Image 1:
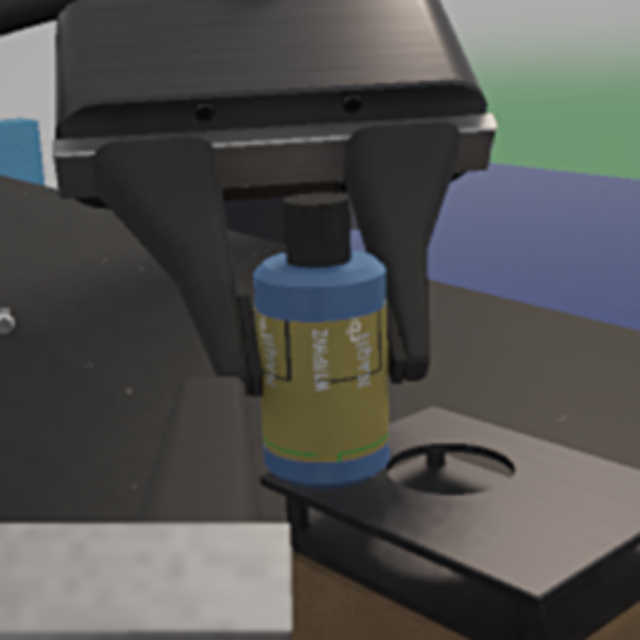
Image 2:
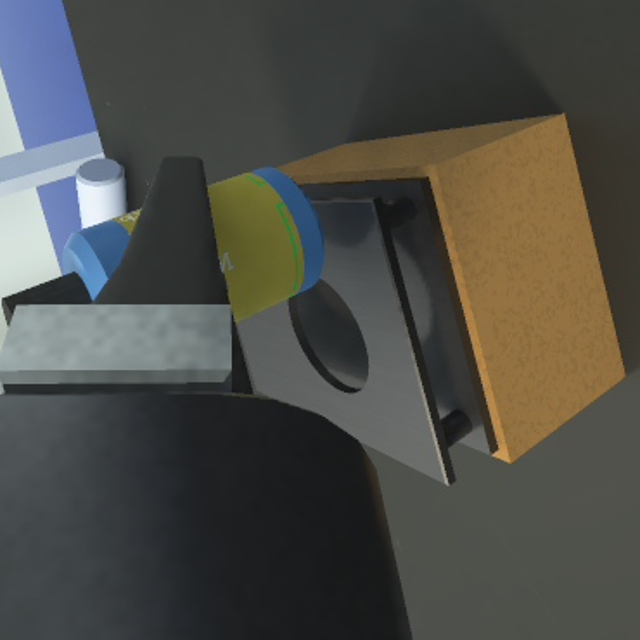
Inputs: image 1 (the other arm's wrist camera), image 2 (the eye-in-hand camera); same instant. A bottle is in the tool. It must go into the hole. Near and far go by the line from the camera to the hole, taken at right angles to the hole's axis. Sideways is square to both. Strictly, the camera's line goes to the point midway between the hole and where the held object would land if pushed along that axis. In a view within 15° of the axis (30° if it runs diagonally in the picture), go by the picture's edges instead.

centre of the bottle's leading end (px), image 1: (327, 466)
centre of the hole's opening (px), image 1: (450, 467)
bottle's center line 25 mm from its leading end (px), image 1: (322, 348)
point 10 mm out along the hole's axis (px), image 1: (449, 423)
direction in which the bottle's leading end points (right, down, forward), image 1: [0.04, 0.96, 0.26]
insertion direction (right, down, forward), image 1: [0.04, 0.96, 0.26]
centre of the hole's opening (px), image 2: (325, 333)
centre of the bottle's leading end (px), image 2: (290, 225)
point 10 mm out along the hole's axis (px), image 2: (288, 352)
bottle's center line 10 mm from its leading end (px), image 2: (248, 242)
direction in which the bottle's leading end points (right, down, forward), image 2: [0.84, -0.29, 0.46]
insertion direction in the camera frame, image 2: [0.84, -0.29, 0.46]
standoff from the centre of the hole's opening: 6.5 mm
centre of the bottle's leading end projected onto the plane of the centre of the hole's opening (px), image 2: (316, 214)
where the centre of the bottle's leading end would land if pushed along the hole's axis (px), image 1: (328, 496)
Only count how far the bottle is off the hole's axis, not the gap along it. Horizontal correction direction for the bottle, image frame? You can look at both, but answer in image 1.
right
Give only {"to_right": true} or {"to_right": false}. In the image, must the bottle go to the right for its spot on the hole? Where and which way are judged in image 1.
{"to_right": true}
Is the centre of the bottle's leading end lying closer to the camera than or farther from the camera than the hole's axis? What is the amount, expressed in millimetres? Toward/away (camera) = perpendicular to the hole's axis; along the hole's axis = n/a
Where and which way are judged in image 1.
13.4 mm closer
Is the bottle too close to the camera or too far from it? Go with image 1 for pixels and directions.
Too close
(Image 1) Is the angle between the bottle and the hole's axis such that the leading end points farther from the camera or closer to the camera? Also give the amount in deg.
0°
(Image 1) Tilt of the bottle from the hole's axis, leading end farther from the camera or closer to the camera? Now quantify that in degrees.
0°
